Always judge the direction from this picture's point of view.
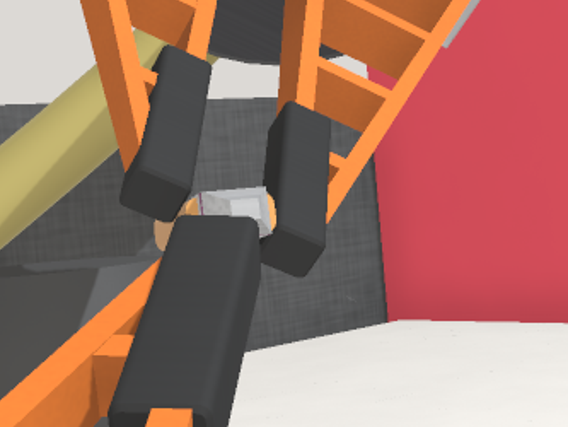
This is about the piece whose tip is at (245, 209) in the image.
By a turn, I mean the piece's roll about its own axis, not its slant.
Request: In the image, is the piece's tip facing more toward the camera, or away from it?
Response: Toward
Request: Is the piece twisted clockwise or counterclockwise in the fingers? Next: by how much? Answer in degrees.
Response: 28 degrees counterclockwise
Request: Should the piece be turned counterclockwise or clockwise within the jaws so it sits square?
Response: Clockwise
